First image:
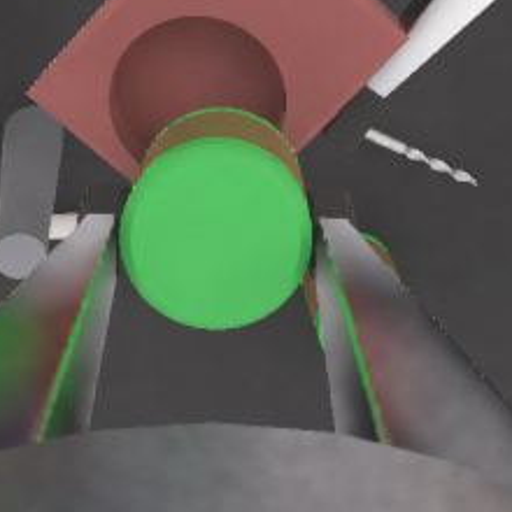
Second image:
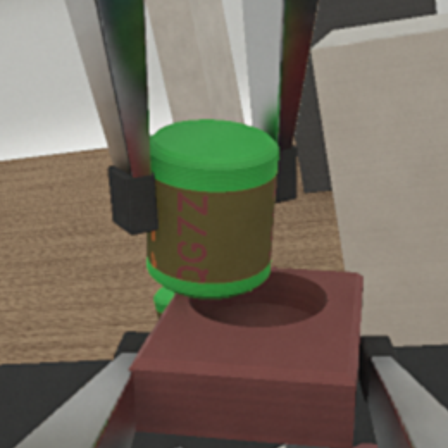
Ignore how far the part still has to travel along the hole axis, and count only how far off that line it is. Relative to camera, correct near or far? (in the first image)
Near
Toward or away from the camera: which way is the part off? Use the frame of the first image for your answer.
Away from the camera
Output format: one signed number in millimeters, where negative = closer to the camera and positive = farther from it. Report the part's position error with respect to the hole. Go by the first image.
15
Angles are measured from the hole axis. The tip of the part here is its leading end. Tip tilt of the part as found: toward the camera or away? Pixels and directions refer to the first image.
As found, the tip is tilted 7° away from the camera.
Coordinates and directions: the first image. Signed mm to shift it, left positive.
7 mm
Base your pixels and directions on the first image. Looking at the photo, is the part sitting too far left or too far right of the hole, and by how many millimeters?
Too far right, 7 mm
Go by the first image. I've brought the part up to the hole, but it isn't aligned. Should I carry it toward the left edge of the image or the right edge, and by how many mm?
The left edge, 7 mm
